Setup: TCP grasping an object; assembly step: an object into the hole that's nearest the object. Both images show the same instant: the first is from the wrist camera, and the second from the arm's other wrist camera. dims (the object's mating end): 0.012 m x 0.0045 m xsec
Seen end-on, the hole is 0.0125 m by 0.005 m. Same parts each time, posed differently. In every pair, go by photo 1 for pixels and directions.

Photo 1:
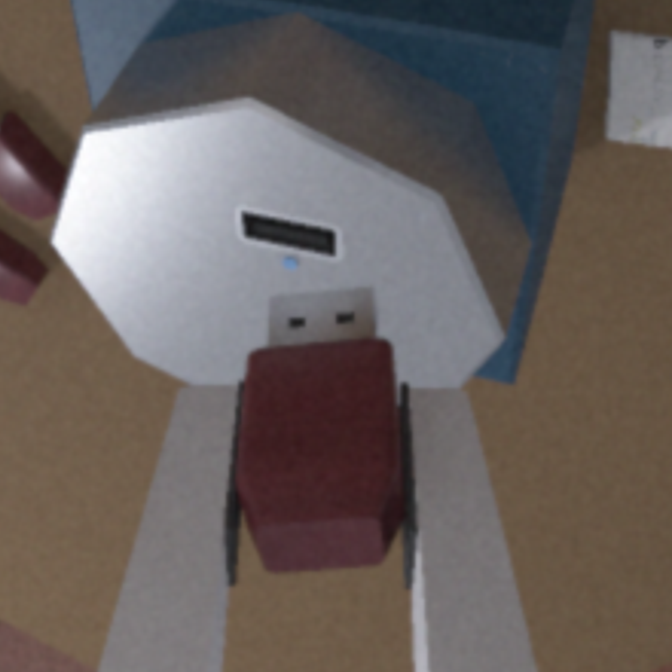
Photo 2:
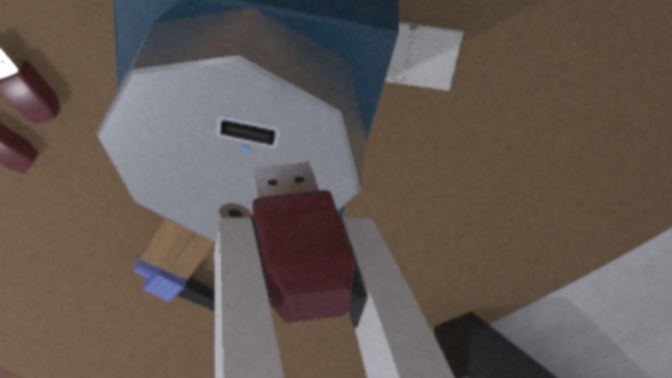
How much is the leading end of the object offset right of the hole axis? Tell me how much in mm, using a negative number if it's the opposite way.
+7
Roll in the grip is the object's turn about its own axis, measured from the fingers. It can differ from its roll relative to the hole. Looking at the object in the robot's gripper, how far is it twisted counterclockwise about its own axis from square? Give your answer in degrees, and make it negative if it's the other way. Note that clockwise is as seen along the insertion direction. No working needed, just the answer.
+8
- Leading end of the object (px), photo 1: [324, 305]
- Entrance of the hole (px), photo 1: [288, 233]
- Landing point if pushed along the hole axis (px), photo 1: [358, 222]
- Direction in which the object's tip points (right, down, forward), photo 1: [0.04, -0.57, 0.82]

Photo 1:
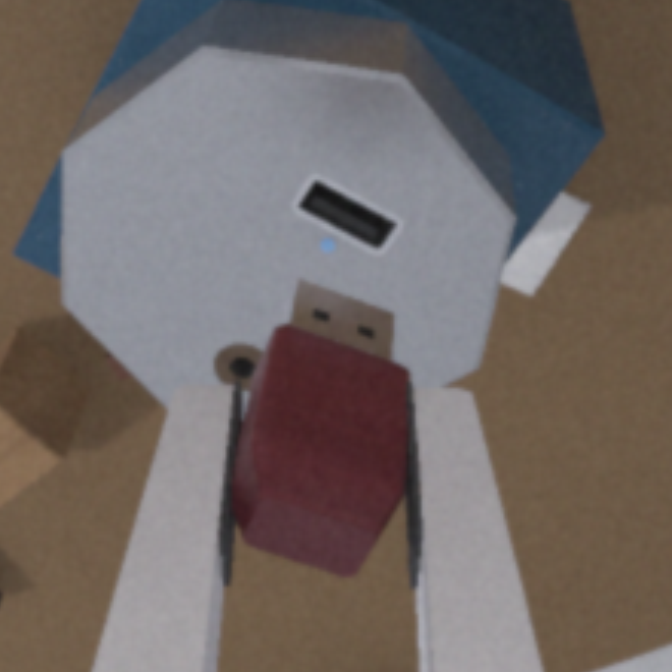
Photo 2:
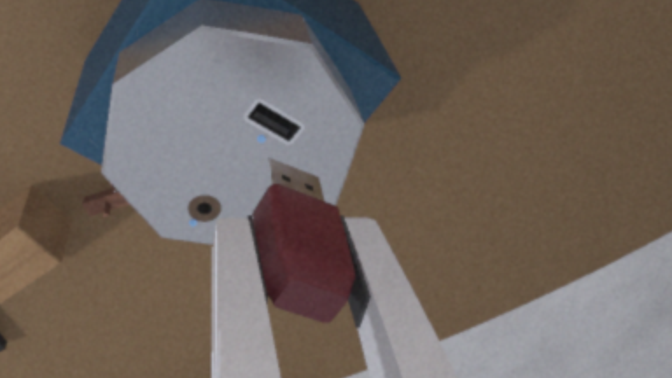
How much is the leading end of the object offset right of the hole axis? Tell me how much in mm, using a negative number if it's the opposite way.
+1
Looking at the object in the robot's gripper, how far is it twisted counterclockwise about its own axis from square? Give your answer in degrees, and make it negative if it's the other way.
-20
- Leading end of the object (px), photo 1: [339, 309]
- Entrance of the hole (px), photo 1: [347, 215]
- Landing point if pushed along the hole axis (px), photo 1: [353, 206]
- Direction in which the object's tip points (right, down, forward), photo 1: [0.11, -0.54, 0.83]

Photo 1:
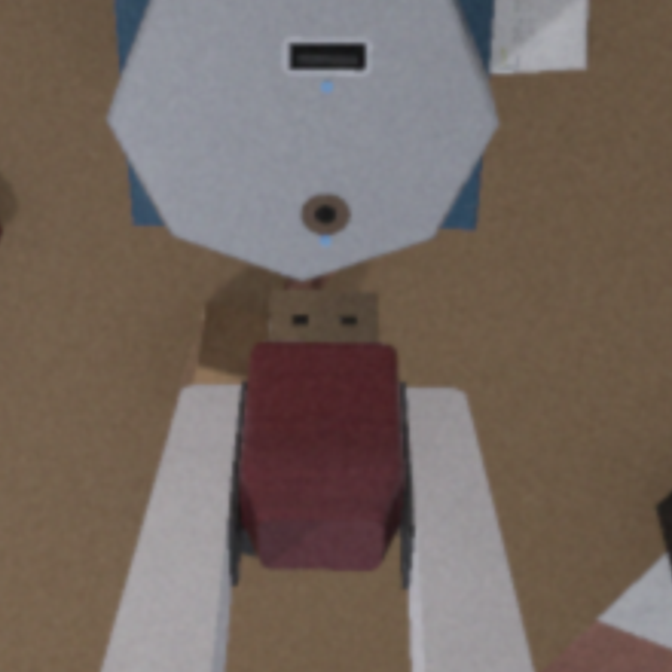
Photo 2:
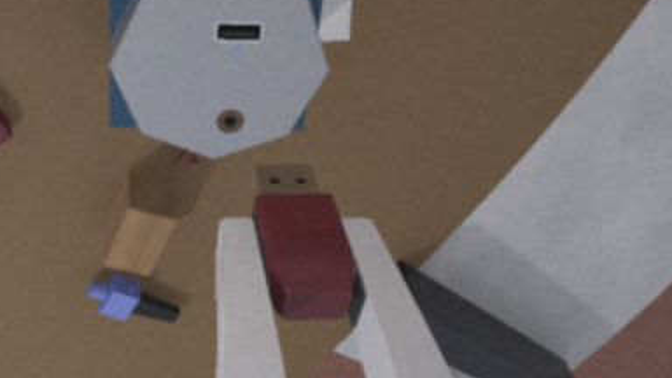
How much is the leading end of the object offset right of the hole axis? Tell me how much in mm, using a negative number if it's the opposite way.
0
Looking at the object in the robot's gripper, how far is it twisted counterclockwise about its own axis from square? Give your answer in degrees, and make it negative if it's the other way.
0
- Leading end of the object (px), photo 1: [324, 305]
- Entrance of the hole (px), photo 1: [327, 56]
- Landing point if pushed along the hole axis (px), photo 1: [327, 56]
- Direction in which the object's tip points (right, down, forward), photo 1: [0.04, -0.57, 0.82]
